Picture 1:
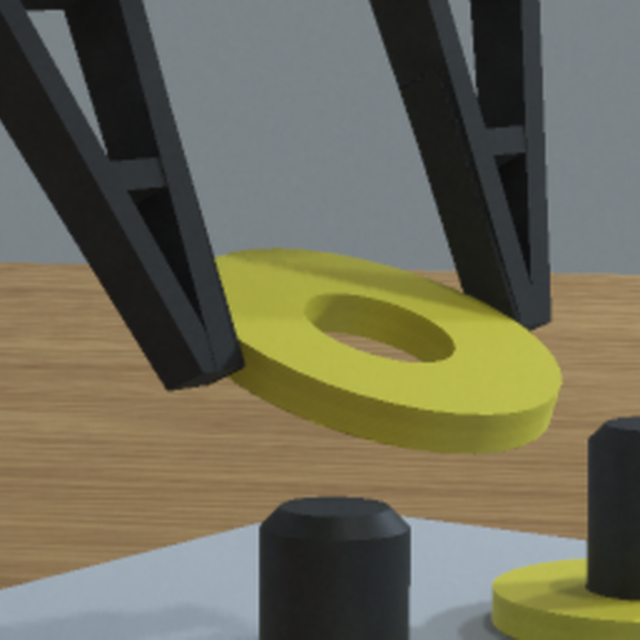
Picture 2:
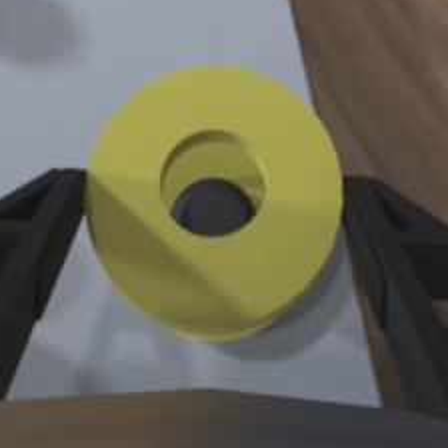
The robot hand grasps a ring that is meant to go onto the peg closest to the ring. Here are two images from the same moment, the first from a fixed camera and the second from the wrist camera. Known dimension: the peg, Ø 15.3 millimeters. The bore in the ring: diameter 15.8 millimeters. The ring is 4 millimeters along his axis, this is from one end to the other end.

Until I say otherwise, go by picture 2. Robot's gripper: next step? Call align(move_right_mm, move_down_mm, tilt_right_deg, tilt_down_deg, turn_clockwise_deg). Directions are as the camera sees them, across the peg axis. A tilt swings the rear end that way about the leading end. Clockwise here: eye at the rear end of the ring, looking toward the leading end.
align(-0.4, 5.0, 1, 20, 0)
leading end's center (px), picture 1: (367, 367)
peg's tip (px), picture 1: (335, 506)
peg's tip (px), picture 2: (212, 226)
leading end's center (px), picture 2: (214, 192)
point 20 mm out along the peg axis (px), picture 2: (210, 229)
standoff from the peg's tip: 14.7 mm
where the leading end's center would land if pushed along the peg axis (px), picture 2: (215, 194)
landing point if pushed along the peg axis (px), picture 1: (367, 513)
